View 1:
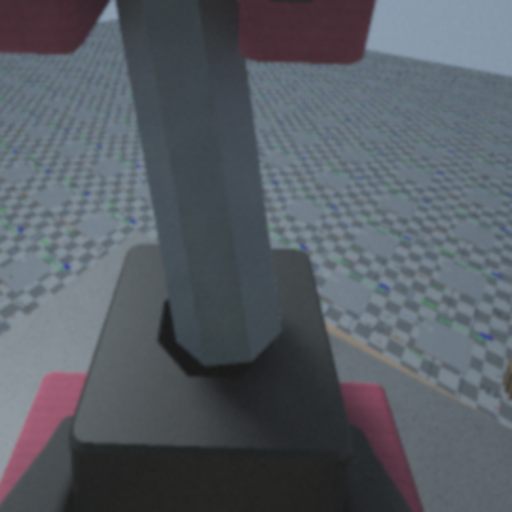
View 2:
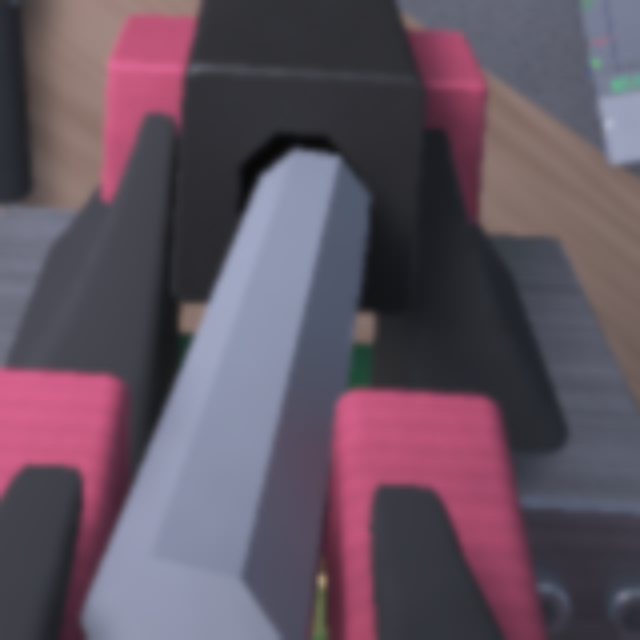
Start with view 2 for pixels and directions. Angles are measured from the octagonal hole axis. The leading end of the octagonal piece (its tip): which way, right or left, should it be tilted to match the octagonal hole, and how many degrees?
Left, 9°
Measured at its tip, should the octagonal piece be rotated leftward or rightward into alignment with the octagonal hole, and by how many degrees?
Leftward, 9°
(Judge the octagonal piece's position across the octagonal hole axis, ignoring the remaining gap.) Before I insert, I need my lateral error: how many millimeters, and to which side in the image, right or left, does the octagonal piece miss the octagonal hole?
1.2 mm, right
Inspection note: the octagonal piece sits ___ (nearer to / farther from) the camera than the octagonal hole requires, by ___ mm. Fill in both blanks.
Farther from, 0.8 mm
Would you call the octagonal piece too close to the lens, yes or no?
No
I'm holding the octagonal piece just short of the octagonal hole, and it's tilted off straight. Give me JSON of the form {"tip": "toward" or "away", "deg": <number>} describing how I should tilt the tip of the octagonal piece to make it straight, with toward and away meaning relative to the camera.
{"tip": "toward", "deg": 7}
